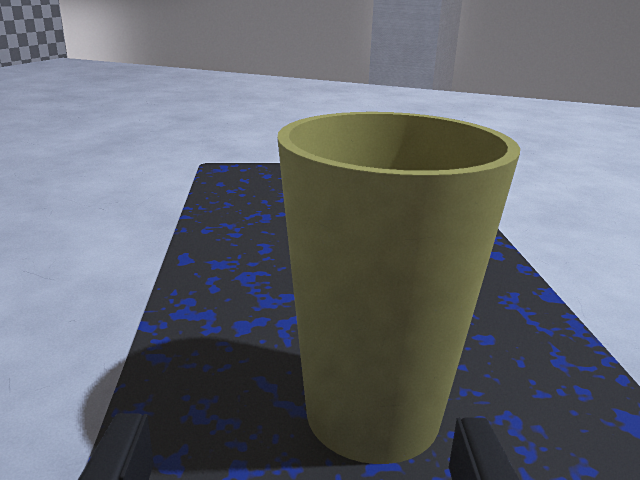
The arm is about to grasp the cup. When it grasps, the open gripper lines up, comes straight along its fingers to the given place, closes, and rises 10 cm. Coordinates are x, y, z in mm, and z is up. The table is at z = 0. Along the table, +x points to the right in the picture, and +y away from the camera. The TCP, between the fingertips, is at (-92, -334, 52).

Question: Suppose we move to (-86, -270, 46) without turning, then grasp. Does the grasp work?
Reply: No
